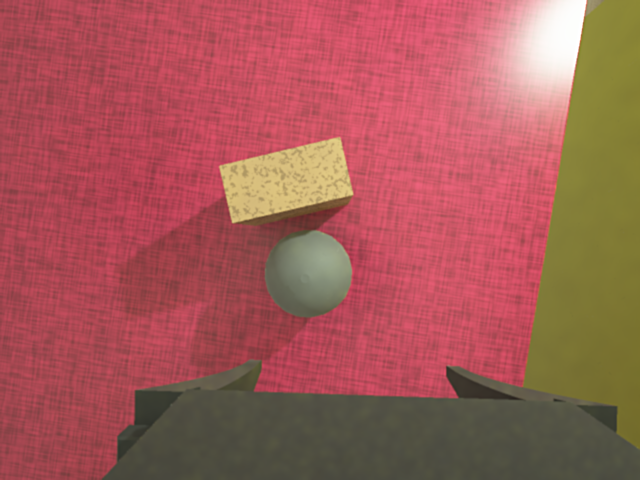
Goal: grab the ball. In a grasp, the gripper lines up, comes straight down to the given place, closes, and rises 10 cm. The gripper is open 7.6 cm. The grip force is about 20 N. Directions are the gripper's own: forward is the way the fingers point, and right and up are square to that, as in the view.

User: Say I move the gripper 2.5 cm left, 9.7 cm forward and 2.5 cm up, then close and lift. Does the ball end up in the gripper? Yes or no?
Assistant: Yes

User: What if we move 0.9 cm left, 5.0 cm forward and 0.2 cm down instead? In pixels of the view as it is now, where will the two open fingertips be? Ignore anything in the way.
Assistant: [263, 335] and [400, 339]

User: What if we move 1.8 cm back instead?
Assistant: [252, 382] and [461, 389]

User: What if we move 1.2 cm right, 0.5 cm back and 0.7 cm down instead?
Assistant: [289, 387] and [480, 393]

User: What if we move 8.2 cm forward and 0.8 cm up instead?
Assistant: [286, 307] and [405, 310]

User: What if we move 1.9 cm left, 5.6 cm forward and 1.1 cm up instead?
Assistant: [247, 310] and [380, 314]

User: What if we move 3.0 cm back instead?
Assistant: [244, 397] and [475, 405]

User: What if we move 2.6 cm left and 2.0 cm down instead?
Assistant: [198, 411] and [380, 418]

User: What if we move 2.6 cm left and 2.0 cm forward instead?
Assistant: [215, 348] and [376, 353]
